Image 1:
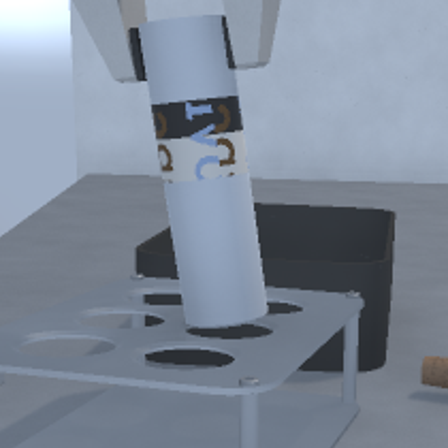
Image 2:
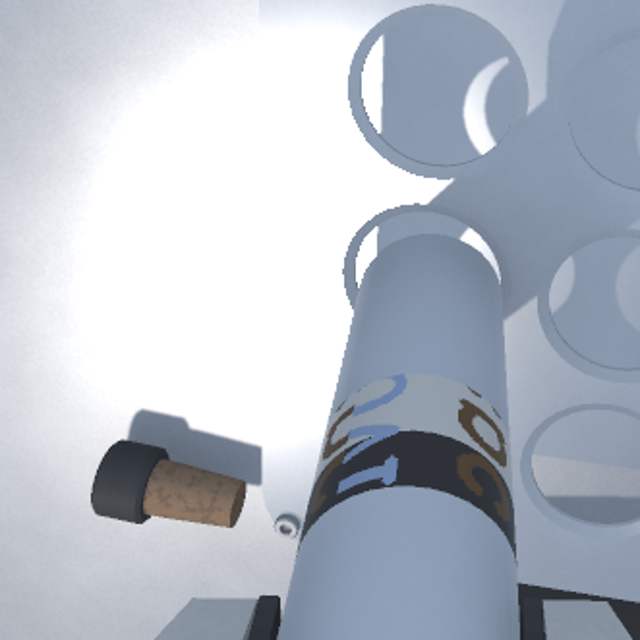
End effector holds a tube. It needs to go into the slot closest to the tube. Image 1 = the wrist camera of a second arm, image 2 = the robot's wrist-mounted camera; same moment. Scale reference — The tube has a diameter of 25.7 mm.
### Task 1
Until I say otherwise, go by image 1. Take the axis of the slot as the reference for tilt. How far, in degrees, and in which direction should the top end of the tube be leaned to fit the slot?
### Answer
8° to the right
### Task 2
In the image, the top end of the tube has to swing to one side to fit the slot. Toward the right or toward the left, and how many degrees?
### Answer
Toward the right, 8°
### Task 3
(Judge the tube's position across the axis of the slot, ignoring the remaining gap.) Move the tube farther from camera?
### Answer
No
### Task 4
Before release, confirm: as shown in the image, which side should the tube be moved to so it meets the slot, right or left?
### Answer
Right
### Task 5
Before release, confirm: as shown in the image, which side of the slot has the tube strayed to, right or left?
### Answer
Left
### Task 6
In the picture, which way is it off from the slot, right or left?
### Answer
left
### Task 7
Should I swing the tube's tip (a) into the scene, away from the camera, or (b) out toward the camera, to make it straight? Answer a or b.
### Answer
a
